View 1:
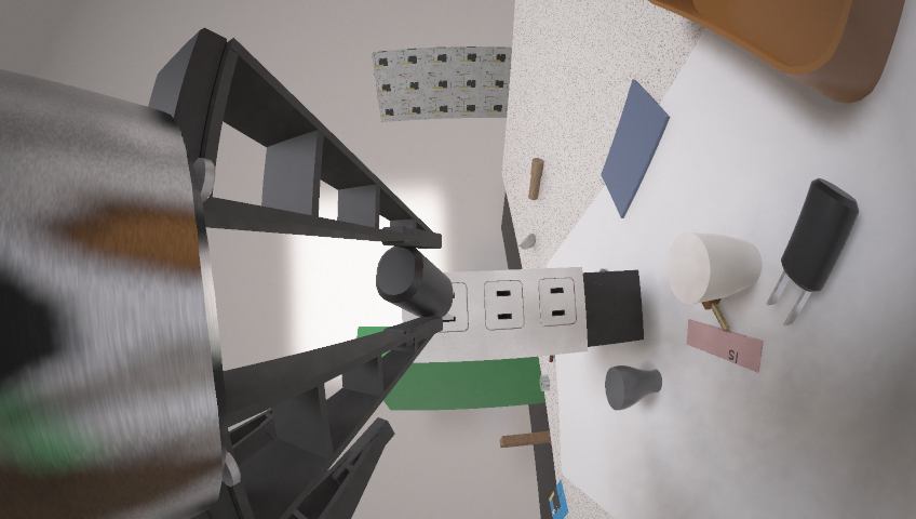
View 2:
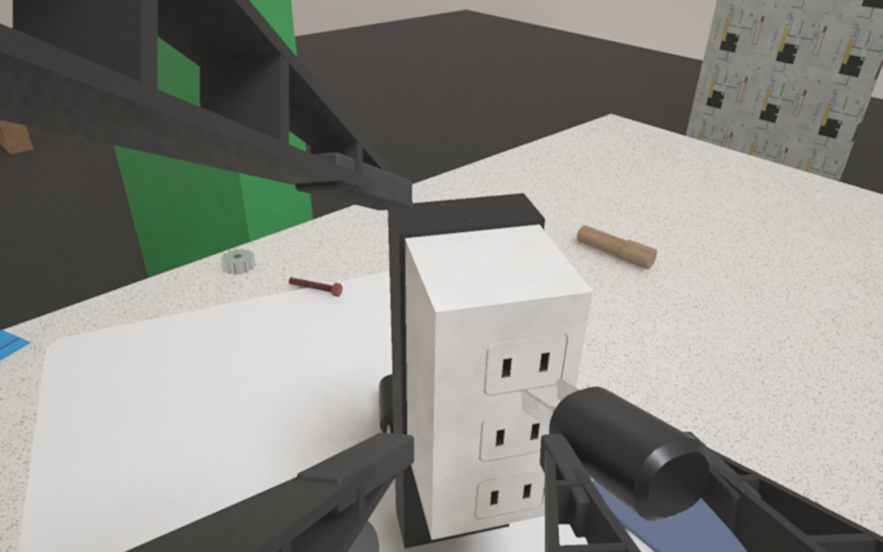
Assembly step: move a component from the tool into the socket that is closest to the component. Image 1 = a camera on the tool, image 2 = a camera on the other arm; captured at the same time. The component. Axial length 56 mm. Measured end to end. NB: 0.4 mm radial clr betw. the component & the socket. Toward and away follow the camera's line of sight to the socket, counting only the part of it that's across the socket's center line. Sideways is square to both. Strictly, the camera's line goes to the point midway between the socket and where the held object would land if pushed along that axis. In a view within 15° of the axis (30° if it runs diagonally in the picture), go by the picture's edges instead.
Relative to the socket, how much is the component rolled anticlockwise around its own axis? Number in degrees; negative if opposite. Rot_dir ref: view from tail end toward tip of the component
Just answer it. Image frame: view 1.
0

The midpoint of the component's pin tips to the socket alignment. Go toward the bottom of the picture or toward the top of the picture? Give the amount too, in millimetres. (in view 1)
0.0 mm

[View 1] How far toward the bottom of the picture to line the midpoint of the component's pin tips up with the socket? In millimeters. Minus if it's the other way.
0.0

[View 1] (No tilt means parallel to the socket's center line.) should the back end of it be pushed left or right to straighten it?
right

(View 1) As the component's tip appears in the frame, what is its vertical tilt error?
Tip tilted down

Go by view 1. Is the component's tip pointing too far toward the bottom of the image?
Yes
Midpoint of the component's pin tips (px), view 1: (447, 306)
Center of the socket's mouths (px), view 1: (447, 307)
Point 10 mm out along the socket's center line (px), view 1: (447, 306)
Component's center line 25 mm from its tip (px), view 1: (429, 293)
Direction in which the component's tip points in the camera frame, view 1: [0.30, 0.35, 0.89]
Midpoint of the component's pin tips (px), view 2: (540, 393)
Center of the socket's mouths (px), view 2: (525, 365)
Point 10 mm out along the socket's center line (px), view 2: (537, 385)
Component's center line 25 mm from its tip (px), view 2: (592, 427)
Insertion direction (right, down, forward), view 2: [-0.25, -0.52, 0.82]
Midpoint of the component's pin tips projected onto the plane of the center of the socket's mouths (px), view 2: (525, 365)
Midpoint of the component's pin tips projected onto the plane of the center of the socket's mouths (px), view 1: (448, 307)
